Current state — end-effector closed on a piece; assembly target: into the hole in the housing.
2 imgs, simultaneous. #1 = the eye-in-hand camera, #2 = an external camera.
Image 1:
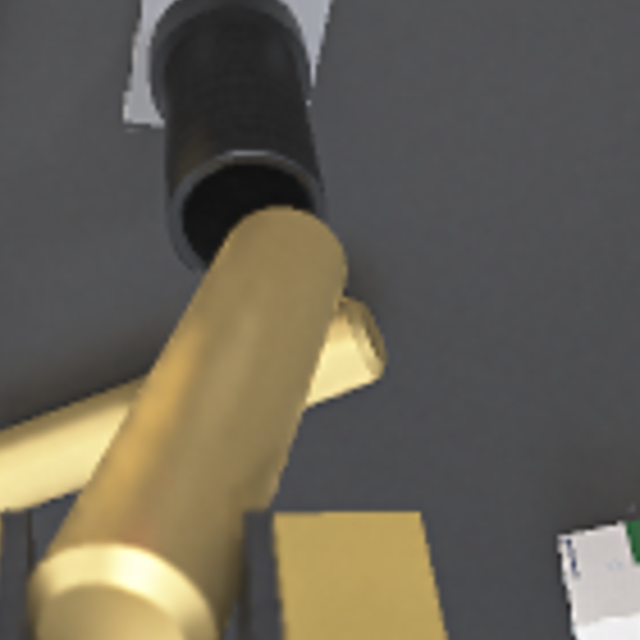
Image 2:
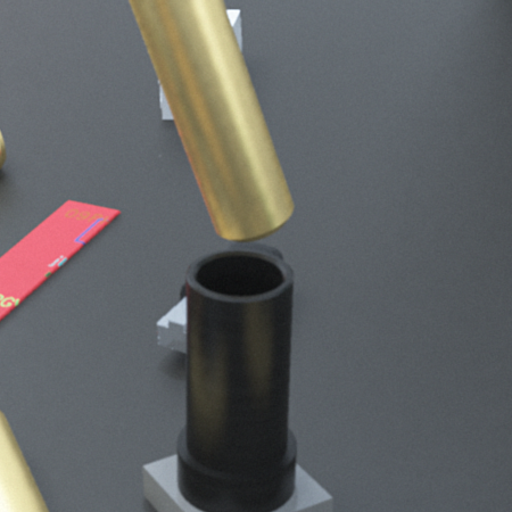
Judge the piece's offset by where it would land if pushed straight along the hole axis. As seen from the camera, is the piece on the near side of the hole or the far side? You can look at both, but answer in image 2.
far
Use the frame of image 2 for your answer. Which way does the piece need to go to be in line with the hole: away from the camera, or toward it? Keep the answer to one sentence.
It needs to go toward the camera.
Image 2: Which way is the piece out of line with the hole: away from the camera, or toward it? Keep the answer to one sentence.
It is out of line away from the camera.
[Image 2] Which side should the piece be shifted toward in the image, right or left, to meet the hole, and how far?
Left, 3.3 mm
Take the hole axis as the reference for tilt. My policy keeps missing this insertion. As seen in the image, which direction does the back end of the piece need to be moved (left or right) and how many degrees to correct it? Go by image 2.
Right, 19 degrees
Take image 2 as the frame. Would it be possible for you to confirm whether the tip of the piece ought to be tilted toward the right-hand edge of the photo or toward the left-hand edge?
It ought to be tilted toward the left-hand edge.
